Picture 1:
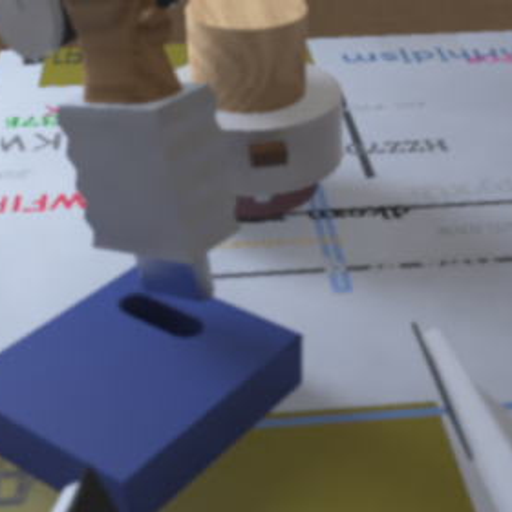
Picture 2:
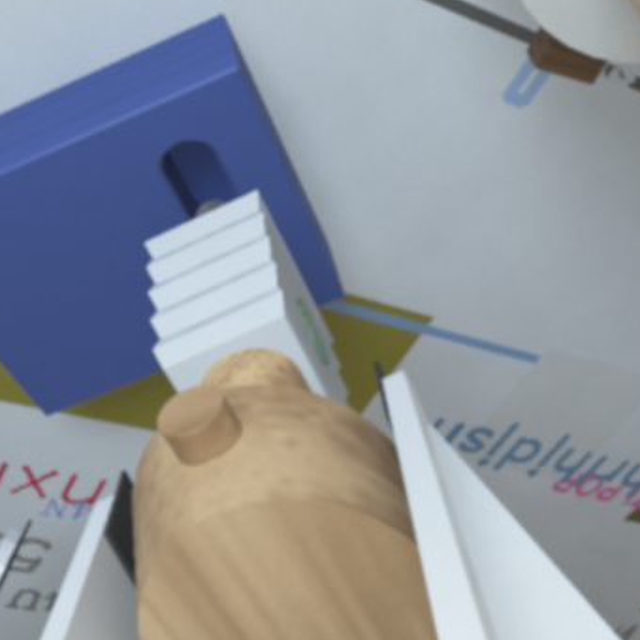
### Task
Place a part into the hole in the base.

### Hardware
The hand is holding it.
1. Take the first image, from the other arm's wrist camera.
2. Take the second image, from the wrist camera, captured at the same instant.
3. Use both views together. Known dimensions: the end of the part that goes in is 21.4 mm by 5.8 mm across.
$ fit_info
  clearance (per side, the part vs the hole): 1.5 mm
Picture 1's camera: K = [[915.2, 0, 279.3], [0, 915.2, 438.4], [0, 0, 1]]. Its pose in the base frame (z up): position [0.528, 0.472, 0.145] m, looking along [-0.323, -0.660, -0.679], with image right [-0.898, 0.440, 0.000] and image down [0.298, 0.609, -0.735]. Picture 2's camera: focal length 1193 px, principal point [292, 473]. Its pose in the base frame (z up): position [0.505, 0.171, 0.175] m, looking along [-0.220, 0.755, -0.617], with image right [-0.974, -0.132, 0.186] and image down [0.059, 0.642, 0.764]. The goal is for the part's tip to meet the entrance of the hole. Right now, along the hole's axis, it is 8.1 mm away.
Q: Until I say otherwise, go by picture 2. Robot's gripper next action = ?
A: Tilt the part's rear end 11° away from the camera, pivoting on its tip. Shift the part 2.2 mm left and 4.8 mm toward the camera. Then slide it straight in.
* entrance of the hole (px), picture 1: [161, 314]
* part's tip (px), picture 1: [178, 291]
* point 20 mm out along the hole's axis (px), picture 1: [154, 242]
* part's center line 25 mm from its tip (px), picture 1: [154, 189]
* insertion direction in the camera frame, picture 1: [0.00, 0.73, 0.68]
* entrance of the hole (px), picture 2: [209, 201]
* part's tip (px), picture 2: [234, 251]
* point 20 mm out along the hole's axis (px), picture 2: [227, 281]
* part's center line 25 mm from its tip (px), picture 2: [250, 334]
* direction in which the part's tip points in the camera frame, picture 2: [-0.13, -0.64, 0.76]
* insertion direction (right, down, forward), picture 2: [-0.19, -0.76, 0.62]
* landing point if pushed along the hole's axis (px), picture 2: [227, 220]
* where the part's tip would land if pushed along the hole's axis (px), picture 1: [181, 319]
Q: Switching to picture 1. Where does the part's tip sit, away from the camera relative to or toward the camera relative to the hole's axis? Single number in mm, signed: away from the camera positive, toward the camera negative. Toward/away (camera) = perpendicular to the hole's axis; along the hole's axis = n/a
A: -2.8
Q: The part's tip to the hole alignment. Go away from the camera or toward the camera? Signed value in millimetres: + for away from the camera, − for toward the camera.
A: 2.8
